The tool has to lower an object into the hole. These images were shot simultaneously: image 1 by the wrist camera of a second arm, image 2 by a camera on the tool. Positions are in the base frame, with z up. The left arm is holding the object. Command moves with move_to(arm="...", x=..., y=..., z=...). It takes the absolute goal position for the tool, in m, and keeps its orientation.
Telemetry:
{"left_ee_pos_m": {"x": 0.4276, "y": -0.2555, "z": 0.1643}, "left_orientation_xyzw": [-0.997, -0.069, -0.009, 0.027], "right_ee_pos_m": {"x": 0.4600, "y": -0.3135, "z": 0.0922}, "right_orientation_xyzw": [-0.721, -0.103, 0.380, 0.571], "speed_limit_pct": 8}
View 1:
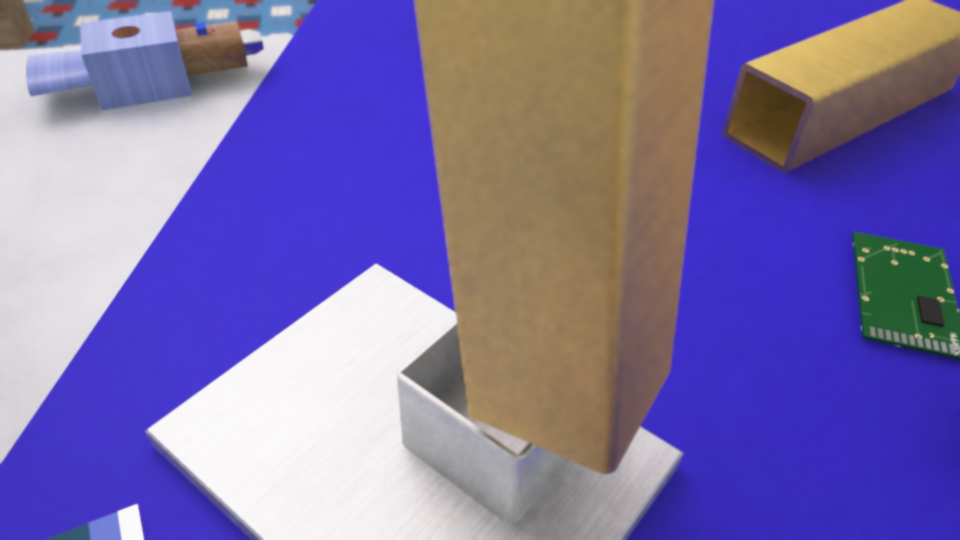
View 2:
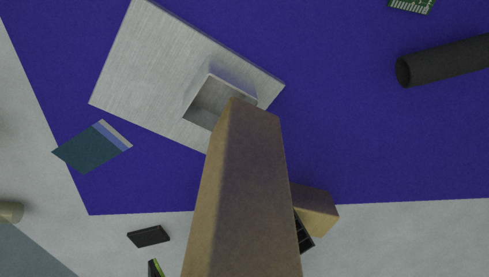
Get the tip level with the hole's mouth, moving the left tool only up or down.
move_to(arm="left", x=0.4276, y=-0.2555, z=0.1588)

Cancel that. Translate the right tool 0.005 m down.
move_to(arm="right", x=0.4600, y=-0.3135, z=0.0872)
